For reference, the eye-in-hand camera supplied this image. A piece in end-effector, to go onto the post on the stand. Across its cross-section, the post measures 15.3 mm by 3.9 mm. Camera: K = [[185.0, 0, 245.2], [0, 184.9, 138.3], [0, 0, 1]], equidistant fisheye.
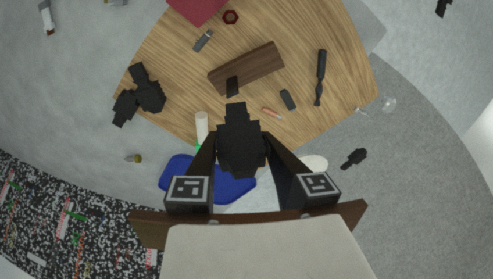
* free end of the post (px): (232, 94)
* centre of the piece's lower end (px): (235, 105)
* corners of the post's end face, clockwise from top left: (225, 96), (237, 90), (239, 93), (227, 99)
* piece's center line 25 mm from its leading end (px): (237, 122)
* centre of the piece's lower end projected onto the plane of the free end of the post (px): (235, 93)
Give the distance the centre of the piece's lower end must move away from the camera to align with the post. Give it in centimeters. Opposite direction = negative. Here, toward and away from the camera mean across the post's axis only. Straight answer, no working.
0.16
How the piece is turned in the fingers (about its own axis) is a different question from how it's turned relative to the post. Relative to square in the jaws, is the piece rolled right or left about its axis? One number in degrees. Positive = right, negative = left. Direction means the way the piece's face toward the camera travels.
-9
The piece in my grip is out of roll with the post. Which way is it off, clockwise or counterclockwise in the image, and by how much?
Clockwise, by 23°.
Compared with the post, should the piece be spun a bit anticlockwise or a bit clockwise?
anticlockwise
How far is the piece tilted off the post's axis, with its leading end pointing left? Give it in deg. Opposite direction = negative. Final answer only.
1
